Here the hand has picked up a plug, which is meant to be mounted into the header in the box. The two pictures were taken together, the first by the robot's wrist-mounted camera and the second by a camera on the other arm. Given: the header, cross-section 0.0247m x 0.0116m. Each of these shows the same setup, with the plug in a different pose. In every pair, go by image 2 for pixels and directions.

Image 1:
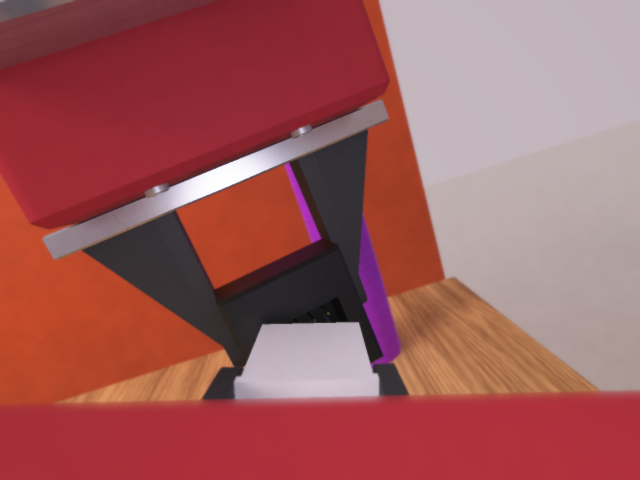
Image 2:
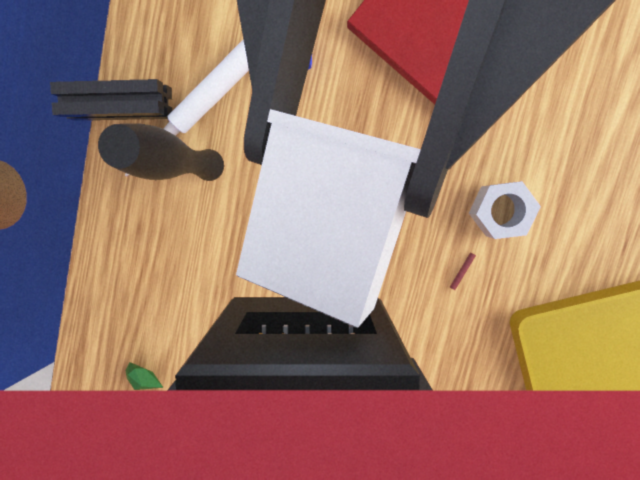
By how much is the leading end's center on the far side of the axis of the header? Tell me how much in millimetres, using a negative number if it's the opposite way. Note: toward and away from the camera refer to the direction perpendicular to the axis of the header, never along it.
0.0
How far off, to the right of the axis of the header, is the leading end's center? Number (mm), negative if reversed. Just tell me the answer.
-0.2
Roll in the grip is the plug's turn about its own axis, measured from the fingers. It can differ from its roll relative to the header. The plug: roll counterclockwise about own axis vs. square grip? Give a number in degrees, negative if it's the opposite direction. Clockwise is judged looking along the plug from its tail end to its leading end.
0
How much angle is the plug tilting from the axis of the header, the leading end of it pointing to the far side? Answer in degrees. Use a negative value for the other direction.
6
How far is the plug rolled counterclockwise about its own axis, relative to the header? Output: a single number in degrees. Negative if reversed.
-22
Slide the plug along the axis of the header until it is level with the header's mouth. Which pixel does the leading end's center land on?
[306, 322]

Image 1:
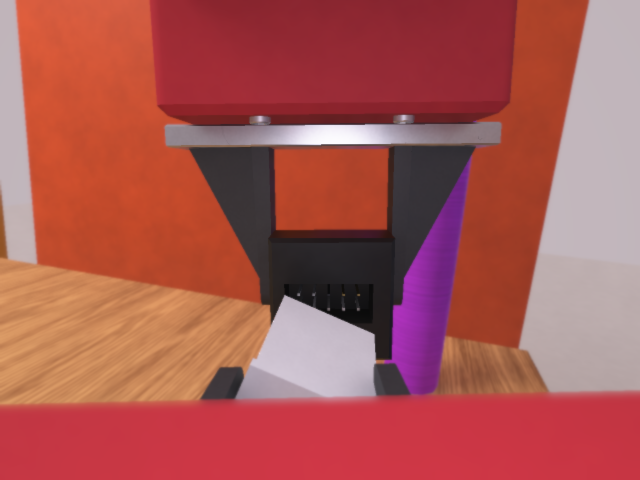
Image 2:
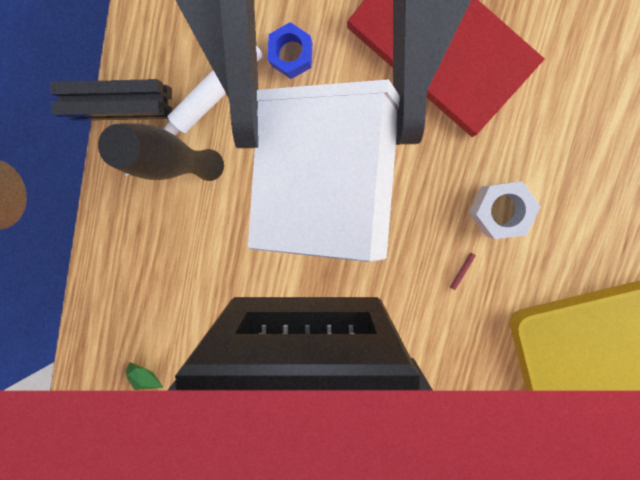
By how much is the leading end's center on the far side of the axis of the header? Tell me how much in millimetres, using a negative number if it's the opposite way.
2.9
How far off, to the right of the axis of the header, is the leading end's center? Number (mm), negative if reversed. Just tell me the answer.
2.0
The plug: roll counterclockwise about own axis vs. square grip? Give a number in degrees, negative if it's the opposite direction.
-25
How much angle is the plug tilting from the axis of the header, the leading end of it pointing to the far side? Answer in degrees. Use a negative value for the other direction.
-7
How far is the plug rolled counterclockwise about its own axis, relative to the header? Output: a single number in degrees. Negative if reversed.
-24
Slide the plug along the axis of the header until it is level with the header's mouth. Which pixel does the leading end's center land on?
[317, 316]

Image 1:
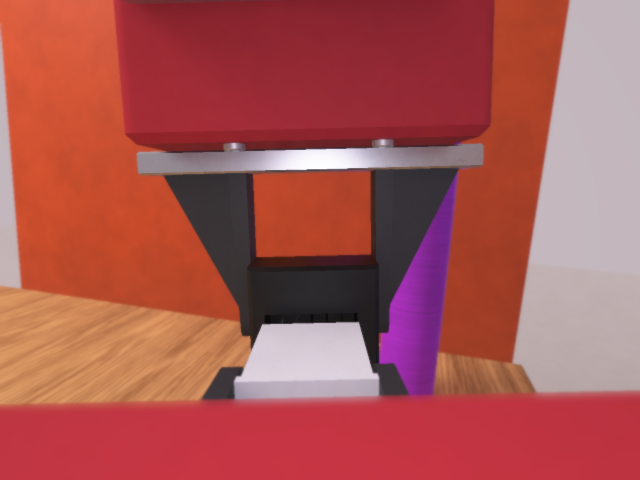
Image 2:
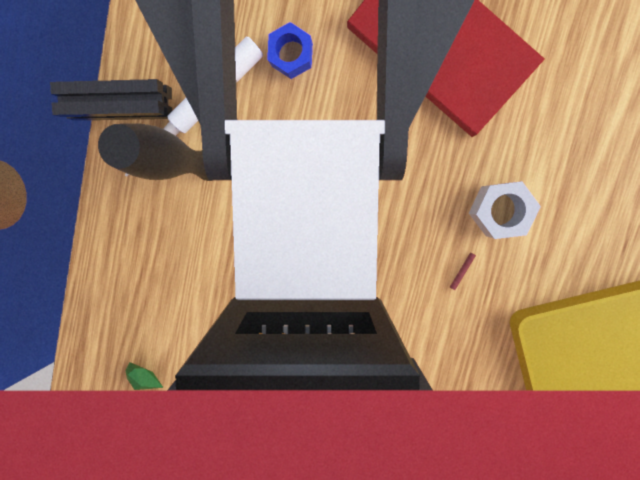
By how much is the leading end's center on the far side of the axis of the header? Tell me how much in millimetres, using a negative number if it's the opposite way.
0.0
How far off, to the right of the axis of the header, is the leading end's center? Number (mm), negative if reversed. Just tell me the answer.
0.0
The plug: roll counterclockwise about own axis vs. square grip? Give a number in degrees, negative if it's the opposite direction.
0
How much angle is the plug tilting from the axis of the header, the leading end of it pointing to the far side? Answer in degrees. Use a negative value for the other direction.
0
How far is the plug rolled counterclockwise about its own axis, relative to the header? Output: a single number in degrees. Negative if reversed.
0
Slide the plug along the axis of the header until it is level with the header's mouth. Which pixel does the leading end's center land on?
[307, 322]

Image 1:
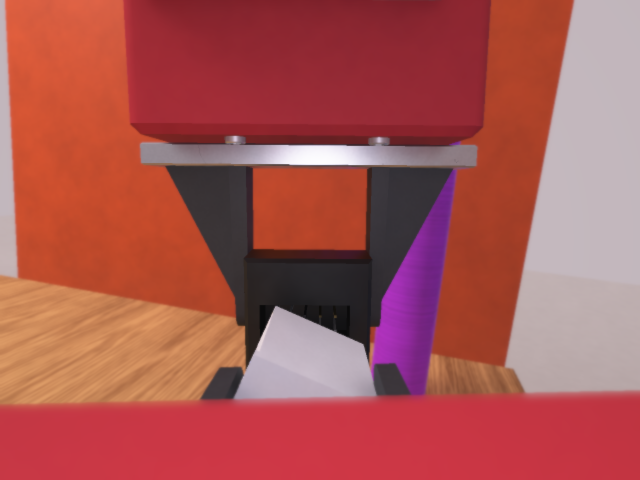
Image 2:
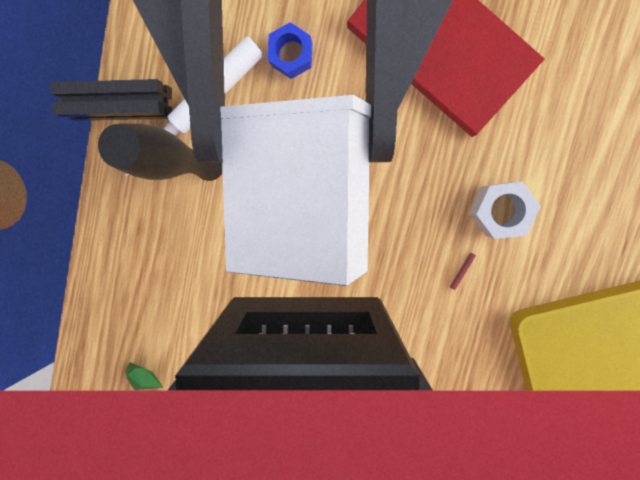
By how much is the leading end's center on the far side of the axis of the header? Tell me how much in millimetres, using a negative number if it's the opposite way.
1.5
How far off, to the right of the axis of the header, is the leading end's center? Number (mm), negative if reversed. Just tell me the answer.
-1.8
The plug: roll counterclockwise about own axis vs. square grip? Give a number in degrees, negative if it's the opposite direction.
-26
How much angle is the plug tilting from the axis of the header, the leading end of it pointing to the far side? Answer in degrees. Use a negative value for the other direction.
0
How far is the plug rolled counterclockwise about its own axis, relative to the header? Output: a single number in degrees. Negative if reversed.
-24
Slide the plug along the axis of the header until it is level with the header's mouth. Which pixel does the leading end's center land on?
[297, 319]

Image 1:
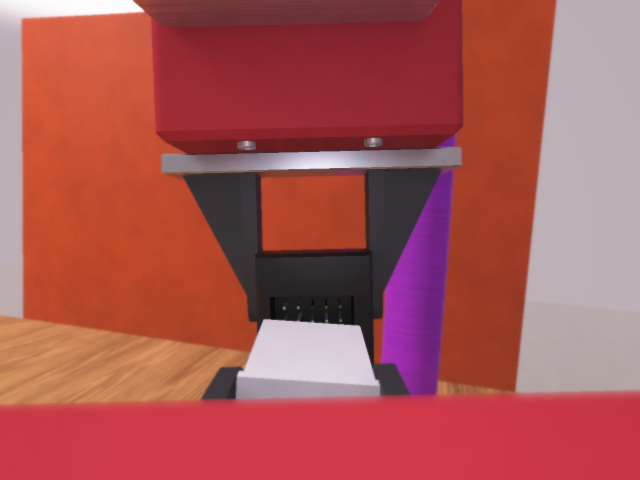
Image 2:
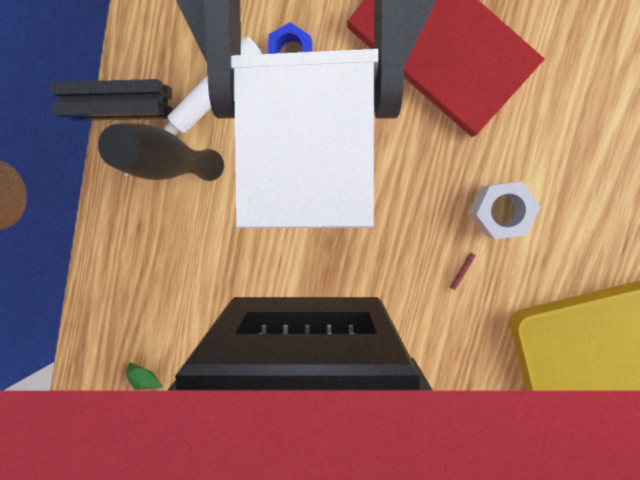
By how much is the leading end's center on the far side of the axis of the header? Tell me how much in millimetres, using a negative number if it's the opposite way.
2.7
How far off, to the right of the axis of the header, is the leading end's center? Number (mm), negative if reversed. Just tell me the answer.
0.2
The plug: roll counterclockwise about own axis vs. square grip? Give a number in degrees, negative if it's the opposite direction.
-6
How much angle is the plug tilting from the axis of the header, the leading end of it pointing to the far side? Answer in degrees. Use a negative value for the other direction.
-6
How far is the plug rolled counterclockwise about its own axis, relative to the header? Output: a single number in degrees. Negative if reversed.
-6
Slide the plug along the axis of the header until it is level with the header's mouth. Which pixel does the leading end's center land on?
[308, 317]

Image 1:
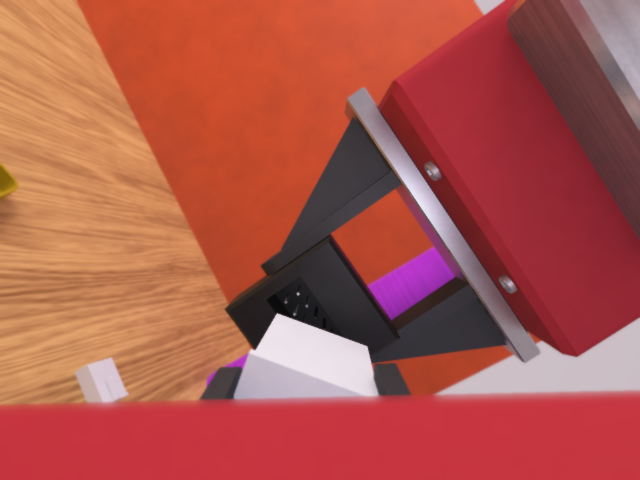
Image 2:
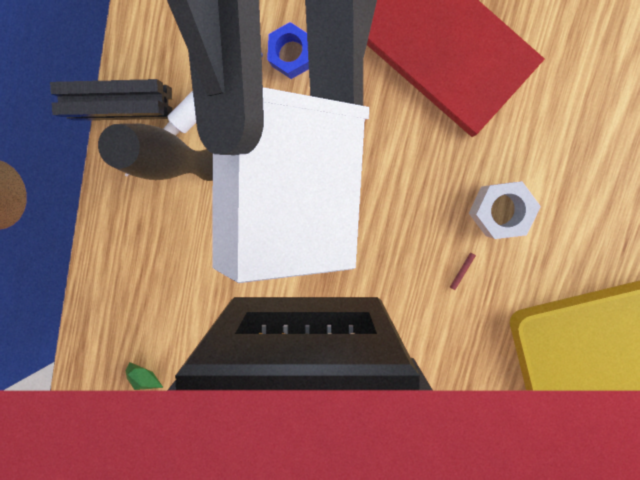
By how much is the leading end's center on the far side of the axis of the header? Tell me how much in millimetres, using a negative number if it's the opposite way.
0.6
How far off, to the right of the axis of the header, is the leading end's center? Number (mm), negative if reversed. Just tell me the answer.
-3.7
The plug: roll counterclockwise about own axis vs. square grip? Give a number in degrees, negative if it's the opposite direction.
-21
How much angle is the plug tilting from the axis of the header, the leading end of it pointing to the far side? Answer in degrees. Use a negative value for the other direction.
0
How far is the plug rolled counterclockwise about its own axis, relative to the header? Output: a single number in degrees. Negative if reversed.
35
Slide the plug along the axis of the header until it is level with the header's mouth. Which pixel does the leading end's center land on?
[287, 321]
